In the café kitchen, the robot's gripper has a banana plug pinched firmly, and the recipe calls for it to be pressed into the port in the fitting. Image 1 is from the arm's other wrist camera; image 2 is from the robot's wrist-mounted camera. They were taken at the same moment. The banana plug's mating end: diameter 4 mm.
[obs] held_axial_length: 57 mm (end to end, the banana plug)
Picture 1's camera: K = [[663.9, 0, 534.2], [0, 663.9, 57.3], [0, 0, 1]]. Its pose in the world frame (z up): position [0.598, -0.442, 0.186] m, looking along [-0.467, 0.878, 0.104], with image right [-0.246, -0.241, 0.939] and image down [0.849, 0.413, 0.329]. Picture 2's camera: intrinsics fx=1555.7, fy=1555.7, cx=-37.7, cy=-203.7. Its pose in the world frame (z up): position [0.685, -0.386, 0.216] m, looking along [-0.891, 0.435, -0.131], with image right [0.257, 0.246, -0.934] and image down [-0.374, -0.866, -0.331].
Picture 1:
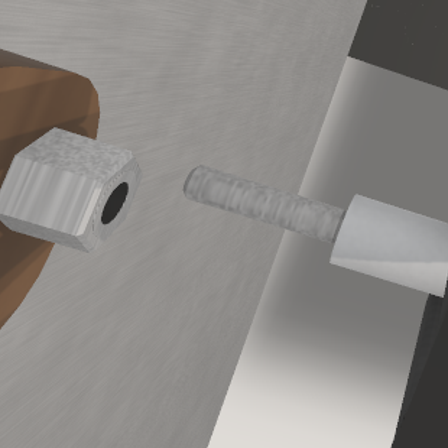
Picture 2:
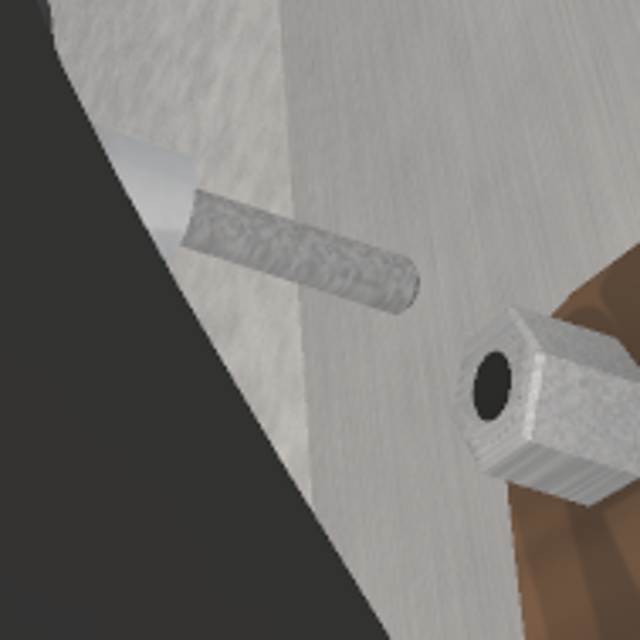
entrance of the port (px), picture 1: (114, 203)
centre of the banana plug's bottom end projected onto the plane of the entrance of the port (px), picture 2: (457, 304)
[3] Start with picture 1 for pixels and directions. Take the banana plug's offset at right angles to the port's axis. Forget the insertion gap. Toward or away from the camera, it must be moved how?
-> Toward the camera
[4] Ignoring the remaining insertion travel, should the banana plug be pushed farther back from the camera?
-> No.
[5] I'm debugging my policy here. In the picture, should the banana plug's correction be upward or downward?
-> Downward
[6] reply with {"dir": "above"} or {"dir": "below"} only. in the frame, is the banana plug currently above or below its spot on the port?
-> {"dir": "above"}
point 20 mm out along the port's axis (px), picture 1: (306, 261)
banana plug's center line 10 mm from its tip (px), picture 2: (277, 245)
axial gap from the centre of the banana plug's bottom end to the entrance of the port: 4 mm
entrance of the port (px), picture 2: (492, 386)
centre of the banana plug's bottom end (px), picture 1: (189, 180)
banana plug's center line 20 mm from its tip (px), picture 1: (360, 233)
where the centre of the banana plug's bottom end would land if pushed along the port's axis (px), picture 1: (156, 169)
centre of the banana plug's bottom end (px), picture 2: (408, 288)
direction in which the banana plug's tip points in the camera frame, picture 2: [0.93, 0.33, 0.13]
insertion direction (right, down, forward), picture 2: [0.93, 0.33, 0.13]
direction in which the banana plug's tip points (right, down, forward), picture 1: [-0.94, -0.33, -0.10]
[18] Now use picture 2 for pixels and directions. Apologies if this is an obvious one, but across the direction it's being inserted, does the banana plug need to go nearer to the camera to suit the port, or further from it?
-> nearer
